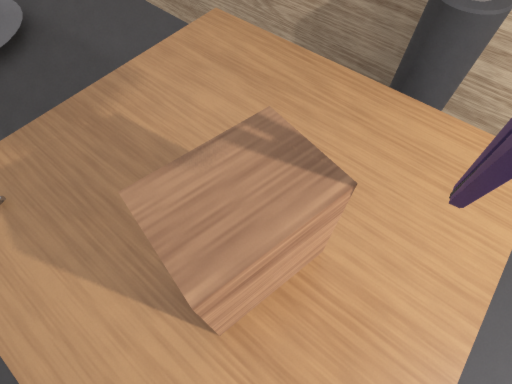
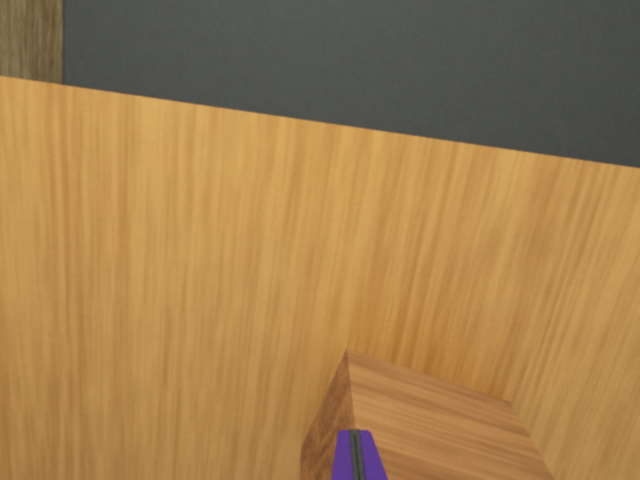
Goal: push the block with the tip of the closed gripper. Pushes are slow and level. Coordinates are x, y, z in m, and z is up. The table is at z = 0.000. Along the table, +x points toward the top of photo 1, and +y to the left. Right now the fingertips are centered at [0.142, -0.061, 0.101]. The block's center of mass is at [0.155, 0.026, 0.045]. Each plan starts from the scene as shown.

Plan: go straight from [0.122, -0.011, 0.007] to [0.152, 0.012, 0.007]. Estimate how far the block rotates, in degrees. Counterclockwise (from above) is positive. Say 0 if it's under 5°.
21

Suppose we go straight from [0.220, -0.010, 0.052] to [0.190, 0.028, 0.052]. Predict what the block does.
It slides, and turns counterclockwise by about 20° (seen from above).

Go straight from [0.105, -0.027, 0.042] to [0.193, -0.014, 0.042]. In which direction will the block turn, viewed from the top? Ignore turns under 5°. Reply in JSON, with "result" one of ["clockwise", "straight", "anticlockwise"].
{"result": "anticlockwise"}

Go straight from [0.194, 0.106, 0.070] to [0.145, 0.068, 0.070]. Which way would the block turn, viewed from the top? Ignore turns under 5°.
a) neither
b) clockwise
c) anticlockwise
c

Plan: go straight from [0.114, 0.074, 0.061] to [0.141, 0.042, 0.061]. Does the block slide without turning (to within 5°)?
Yes.

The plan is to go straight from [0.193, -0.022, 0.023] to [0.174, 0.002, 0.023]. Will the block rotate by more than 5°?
No.
